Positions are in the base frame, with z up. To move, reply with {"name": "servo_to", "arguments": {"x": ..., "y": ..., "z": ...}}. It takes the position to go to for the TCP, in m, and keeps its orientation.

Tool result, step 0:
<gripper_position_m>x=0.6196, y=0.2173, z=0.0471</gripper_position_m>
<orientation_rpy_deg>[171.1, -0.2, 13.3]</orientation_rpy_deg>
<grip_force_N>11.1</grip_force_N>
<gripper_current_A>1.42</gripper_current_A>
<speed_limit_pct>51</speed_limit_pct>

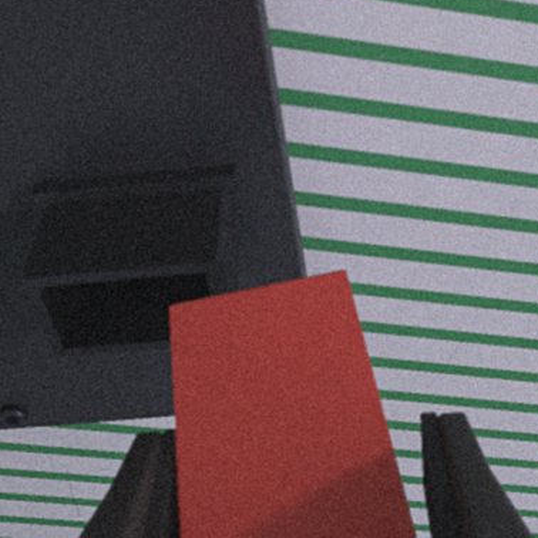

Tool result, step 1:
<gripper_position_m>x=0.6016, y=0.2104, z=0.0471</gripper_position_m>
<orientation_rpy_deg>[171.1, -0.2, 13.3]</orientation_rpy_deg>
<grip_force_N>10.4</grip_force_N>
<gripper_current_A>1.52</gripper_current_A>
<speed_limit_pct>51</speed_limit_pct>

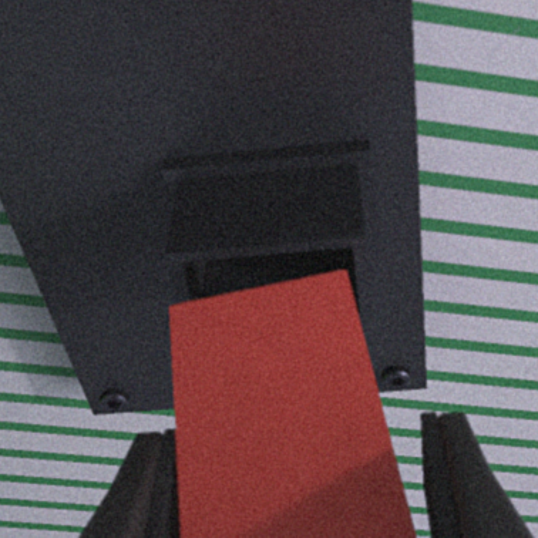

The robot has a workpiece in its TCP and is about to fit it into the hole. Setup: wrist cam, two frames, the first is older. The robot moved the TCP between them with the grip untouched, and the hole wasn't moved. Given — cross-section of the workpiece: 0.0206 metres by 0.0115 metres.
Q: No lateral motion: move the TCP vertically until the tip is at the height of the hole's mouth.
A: {"name": "servo_to", "arguments": {"x": 0.6016, "y": 0.2104, "z": 0.0401}}

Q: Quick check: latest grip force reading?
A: 10.4 N
